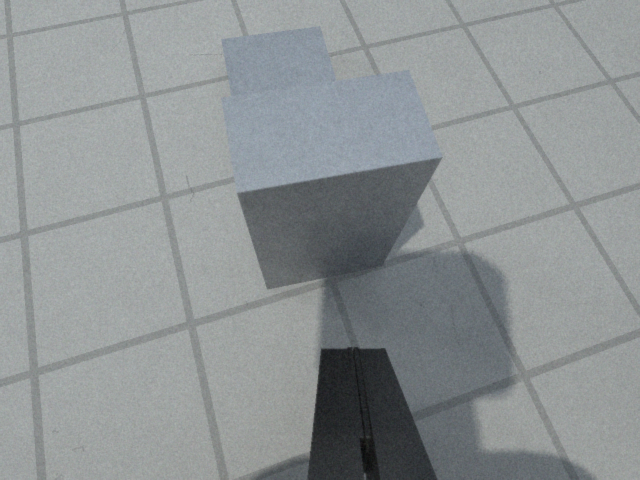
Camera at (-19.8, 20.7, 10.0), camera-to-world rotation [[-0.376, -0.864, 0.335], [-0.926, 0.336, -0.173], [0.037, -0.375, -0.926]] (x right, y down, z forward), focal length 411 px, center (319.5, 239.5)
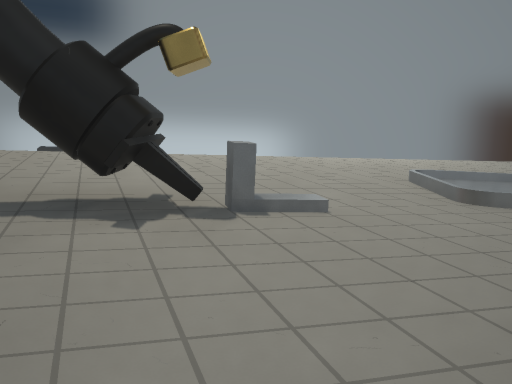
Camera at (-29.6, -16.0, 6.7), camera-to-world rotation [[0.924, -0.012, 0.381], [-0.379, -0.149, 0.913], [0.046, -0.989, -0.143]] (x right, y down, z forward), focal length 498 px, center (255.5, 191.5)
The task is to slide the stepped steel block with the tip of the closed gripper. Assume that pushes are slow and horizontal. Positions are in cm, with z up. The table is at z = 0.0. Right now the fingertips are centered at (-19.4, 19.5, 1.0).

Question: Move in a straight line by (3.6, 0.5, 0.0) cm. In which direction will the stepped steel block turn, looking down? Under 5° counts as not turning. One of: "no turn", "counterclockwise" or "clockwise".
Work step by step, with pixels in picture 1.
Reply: The push goes from (351, 364) to (271, 226).
In picture 1, it goes mostly up.
The center of mass is at (307, 164). Projected to the push's height, it's at (307, 180).
The push's line passes left of the center of mass.
Pushing up, left of the center of mass, turns it clockwise.
Answer: clockwise

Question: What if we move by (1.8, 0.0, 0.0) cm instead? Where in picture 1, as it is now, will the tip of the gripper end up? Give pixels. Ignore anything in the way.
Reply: (319, 289)

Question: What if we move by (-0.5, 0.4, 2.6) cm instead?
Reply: (357, 390)
